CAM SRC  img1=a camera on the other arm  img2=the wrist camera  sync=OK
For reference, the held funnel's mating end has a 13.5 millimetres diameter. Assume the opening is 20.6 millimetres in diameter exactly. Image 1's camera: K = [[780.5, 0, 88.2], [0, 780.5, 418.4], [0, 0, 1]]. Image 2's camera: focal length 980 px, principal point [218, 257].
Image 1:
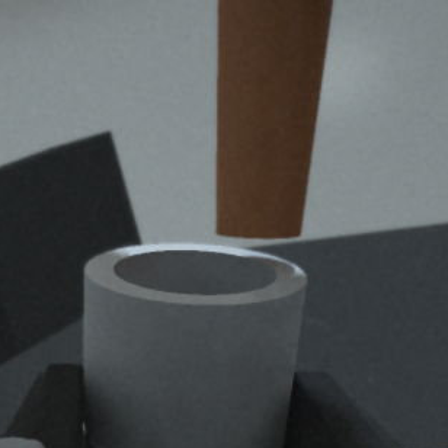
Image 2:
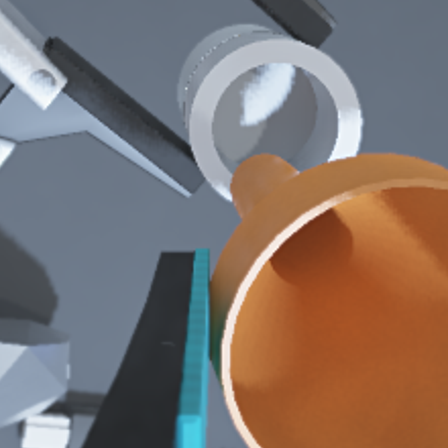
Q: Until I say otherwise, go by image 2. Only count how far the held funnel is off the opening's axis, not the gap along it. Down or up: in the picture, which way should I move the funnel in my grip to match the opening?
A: up

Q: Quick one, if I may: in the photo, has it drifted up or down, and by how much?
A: Down, 8.8 mm

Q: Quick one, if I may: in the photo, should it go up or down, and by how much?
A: Up, 8.8 mm

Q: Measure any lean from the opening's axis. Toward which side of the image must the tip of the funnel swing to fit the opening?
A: Right

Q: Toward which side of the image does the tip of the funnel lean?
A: Left

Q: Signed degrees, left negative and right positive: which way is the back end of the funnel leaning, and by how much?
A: +6.0°

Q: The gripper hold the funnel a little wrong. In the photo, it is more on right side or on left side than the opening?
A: Left side

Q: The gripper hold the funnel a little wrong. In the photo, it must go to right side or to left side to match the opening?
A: Right side

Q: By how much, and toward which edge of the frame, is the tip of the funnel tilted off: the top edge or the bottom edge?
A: 4.1° toward the top edge

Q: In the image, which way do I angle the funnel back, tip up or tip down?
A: Tip down
